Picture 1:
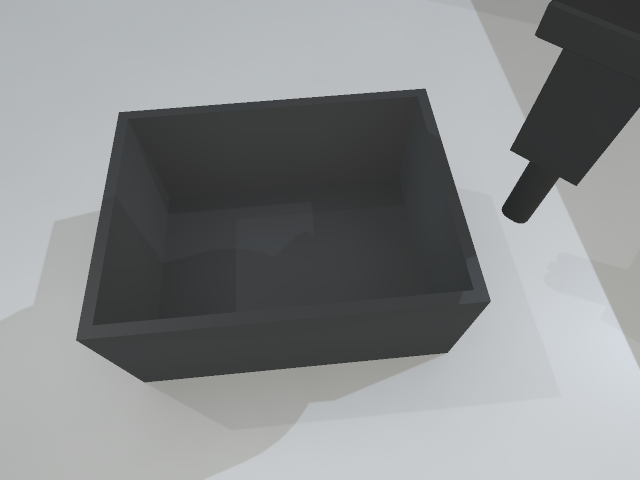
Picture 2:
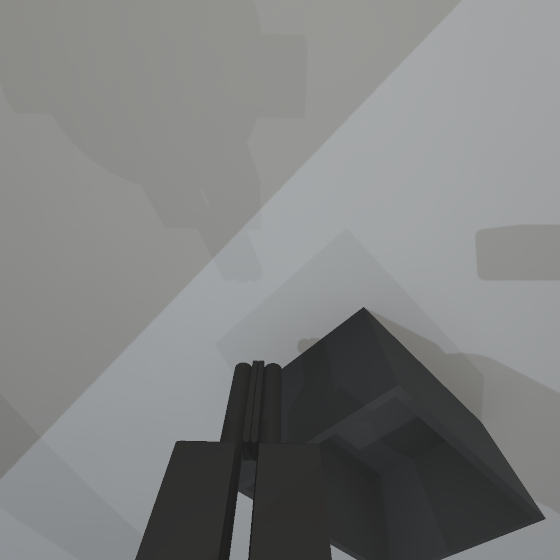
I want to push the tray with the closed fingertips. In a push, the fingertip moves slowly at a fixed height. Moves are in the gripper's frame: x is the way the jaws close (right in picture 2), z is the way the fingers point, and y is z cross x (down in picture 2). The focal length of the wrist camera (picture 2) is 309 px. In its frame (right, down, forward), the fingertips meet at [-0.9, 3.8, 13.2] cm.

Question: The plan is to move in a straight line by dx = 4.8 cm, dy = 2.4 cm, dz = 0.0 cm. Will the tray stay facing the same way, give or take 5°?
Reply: No

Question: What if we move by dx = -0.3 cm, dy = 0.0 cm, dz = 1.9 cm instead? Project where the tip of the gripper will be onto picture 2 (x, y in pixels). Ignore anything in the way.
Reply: [254, 340]
